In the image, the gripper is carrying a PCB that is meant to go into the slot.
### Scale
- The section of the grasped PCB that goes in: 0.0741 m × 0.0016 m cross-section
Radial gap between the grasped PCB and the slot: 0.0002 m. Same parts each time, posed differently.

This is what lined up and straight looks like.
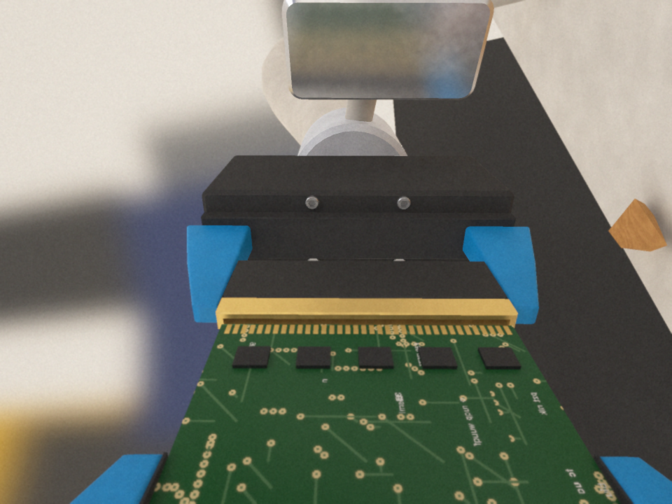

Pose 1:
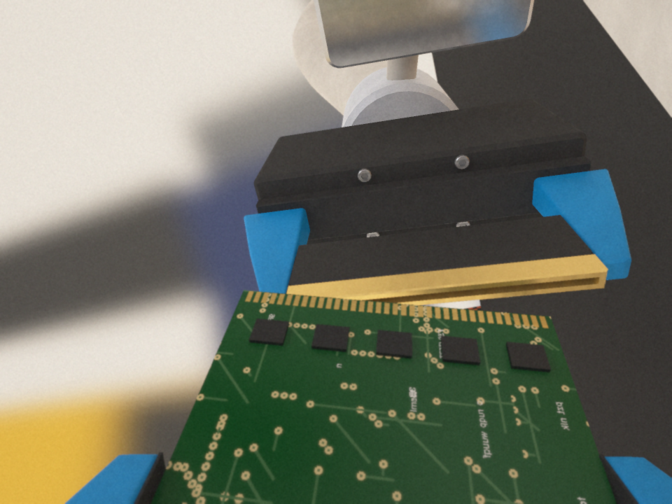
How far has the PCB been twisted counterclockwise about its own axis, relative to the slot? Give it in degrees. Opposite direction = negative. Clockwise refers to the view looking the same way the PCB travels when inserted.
-10

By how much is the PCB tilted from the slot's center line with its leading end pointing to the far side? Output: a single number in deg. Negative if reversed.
-6
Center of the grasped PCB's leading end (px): (390, 304)
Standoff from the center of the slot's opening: 0.003 m

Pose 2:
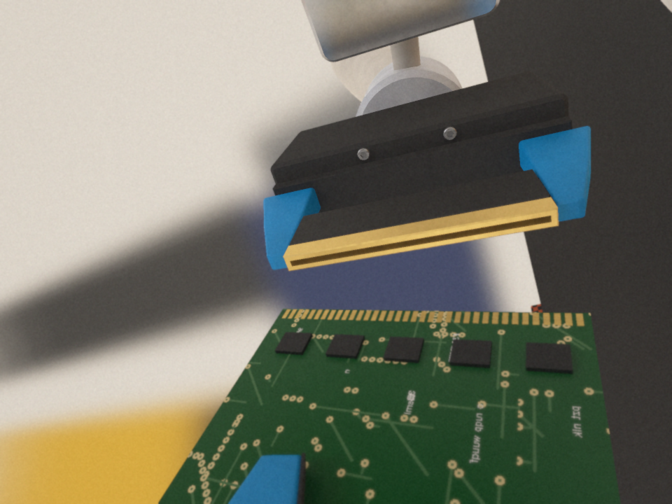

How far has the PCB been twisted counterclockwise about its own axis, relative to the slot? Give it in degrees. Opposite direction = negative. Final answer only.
0

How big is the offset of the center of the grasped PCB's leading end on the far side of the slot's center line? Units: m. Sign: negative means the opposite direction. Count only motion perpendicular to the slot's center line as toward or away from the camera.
0.005

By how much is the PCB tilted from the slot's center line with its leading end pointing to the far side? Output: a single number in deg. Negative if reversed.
-5
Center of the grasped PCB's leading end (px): (412, 312)
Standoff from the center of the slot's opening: 0.025 m

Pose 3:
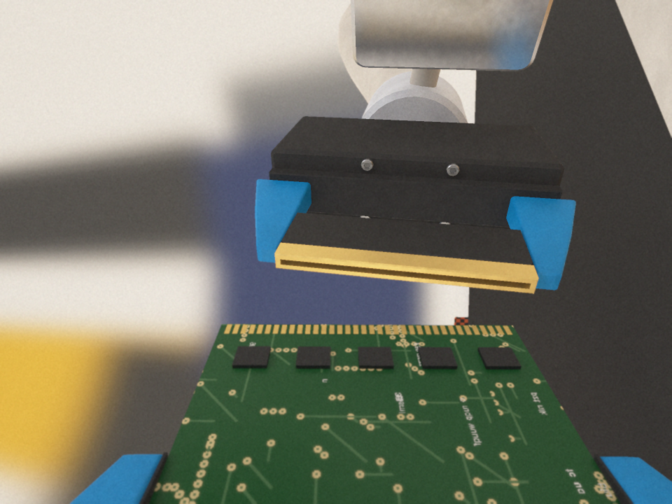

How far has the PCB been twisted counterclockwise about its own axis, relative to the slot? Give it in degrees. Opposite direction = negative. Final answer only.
0

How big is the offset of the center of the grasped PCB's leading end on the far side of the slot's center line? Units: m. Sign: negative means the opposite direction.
0.001

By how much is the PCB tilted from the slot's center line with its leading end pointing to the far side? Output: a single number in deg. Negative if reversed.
6
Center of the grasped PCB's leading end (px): (366, 326)
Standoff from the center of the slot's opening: 0.024 m

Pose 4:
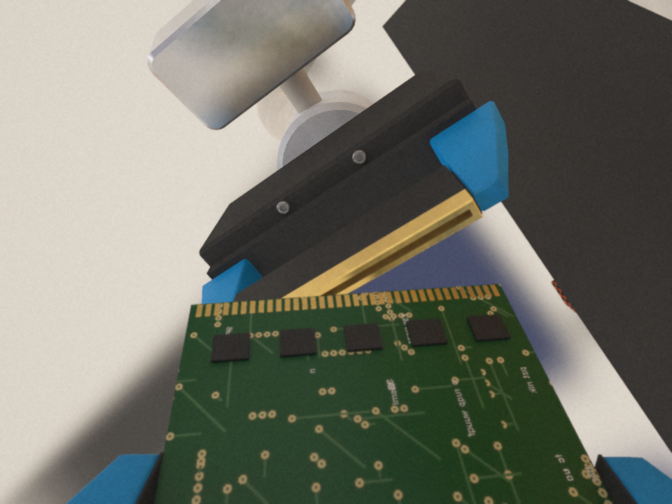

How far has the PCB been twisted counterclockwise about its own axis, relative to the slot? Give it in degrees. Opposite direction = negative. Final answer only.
-34

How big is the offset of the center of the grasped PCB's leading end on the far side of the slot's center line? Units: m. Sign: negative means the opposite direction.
-0.002

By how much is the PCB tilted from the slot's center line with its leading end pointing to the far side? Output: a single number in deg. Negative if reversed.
-17
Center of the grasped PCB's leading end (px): (350, 295)
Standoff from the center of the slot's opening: 0.005 m

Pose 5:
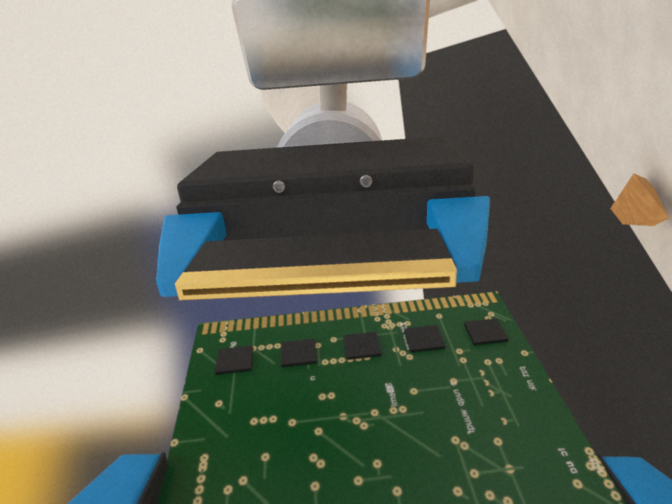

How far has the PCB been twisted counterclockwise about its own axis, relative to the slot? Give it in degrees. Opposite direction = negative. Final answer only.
-1

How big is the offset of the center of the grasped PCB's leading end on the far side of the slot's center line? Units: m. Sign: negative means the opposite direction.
-0.002

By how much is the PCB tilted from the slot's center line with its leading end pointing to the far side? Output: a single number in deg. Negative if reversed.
-9
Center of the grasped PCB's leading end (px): (349, 308)
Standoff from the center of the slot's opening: 0.013 m

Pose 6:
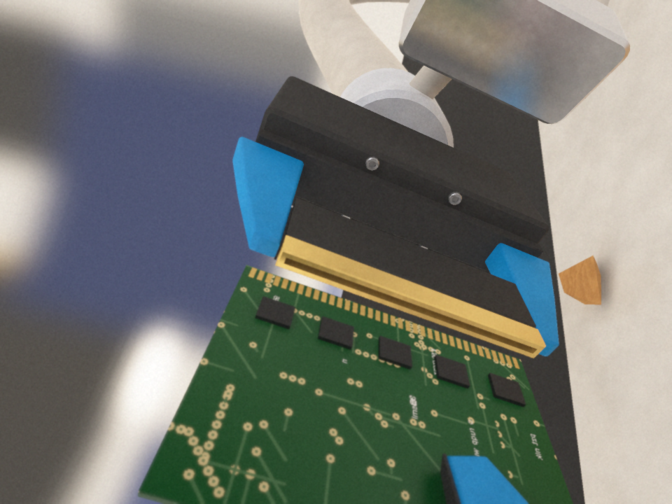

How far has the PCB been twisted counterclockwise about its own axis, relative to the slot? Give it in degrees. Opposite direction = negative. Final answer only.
3

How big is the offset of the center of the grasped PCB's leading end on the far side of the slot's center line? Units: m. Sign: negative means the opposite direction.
-0.004

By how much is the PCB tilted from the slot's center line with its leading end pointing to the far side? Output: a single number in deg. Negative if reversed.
1
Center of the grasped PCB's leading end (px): (387, 315)
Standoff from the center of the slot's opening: 0.006 m

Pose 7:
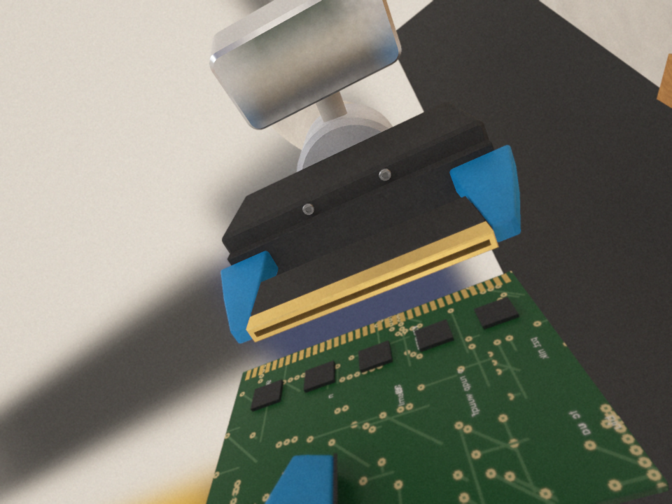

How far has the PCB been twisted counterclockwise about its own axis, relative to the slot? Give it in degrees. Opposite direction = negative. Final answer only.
0

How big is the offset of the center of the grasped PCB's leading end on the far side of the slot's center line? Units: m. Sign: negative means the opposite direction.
0.000

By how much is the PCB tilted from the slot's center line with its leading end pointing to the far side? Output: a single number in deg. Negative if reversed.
0
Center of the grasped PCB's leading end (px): (369, 326)
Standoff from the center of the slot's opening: 0.017 m
